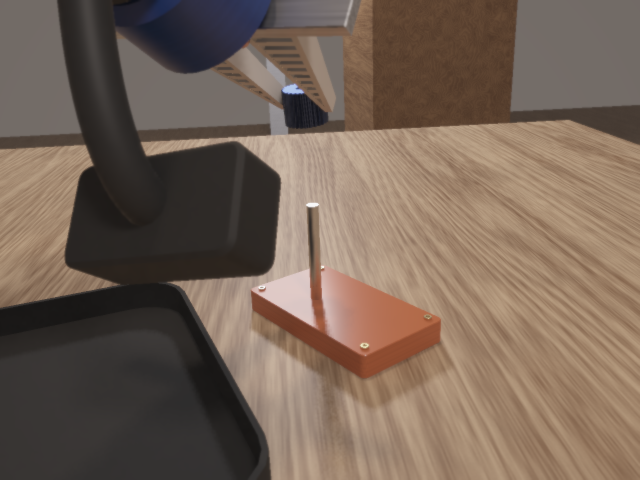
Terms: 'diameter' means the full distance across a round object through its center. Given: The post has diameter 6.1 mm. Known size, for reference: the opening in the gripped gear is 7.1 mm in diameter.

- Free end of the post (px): (312, 204)
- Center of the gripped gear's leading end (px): (307, 122)
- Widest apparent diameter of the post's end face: 12 px
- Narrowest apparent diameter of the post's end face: 4 px
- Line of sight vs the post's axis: 72.9°
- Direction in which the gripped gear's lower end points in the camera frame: [0.10, 0.89, 0.44]
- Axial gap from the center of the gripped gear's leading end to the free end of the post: 42 mm
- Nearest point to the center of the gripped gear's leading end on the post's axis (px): (308, 121)
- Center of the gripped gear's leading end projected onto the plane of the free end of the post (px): (310, 206)
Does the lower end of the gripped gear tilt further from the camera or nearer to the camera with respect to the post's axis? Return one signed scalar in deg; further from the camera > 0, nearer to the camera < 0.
6.4
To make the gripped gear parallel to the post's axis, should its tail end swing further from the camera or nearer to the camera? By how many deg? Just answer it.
6.4° further
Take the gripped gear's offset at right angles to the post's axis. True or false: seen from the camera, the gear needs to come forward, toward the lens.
False
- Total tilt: 7.5°
